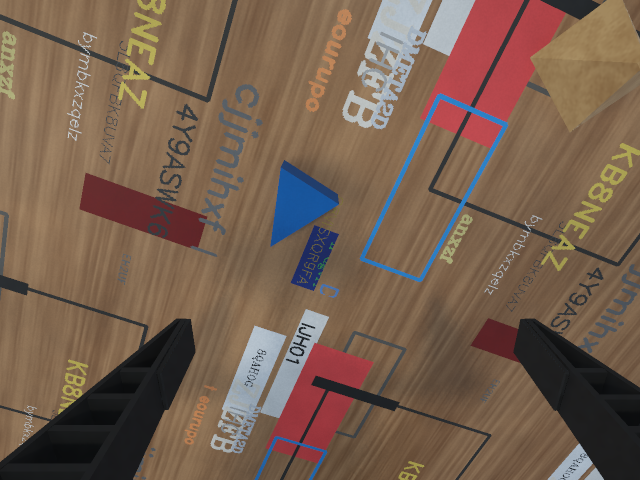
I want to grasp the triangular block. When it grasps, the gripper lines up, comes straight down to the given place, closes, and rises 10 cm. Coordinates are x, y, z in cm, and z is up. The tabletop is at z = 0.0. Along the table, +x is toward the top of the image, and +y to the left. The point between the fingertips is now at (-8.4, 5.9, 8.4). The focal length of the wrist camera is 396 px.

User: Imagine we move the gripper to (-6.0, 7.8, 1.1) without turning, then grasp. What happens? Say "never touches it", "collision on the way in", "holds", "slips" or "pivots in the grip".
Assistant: holds

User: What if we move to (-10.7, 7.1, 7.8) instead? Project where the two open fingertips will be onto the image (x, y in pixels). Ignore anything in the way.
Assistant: (171, 379) and (461, 380)

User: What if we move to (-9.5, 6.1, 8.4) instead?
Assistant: (190, 362) and (503, 362)
